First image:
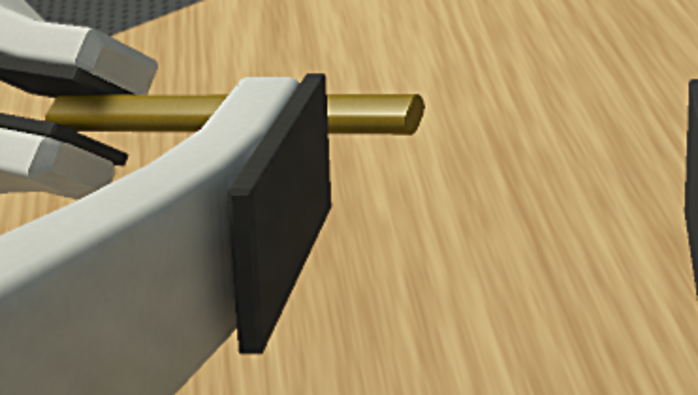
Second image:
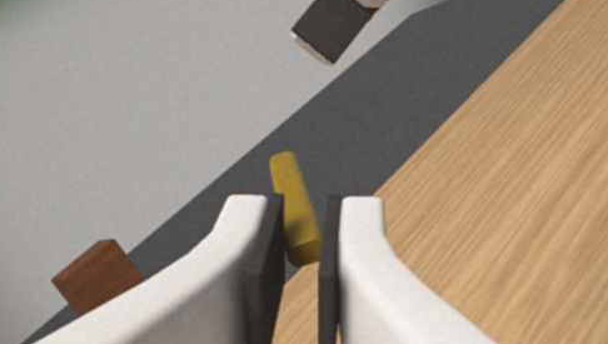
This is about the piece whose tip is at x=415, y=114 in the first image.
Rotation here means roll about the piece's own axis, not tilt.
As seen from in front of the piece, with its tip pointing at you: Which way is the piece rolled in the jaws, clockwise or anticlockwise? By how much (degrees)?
clockwise, 18 deg
